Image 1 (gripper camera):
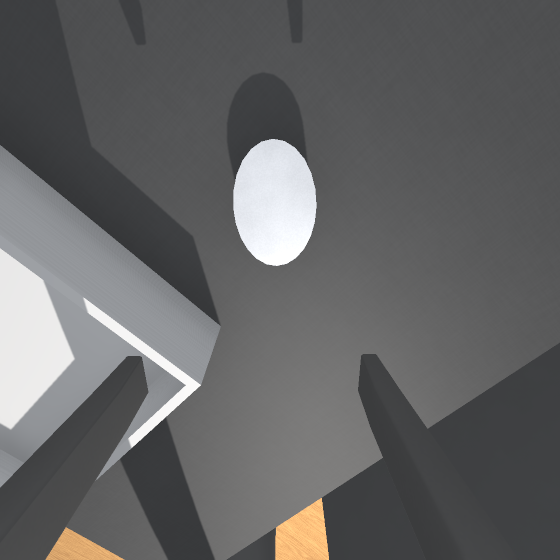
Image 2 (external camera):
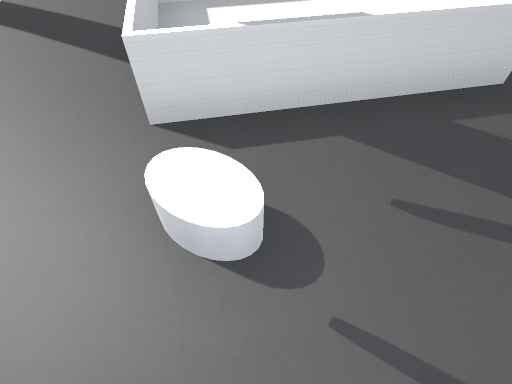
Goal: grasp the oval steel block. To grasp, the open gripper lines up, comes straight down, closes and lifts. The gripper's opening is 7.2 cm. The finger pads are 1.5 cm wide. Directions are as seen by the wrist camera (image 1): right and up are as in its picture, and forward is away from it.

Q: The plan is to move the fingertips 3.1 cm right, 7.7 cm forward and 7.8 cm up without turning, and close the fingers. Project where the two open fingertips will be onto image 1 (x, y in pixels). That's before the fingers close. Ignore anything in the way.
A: (255, 198) and (381, 197)

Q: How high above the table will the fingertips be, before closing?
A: 2.1 cm

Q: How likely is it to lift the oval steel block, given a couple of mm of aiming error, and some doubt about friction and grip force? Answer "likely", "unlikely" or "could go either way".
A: unlikely

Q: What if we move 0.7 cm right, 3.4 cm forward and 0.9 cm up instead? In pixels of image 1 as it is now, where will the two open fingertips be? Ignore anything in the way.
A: (191, 332) and (355, 331)

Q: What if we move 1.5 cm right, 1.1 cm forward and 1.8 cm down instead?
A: (196, 414) and (391, 413)
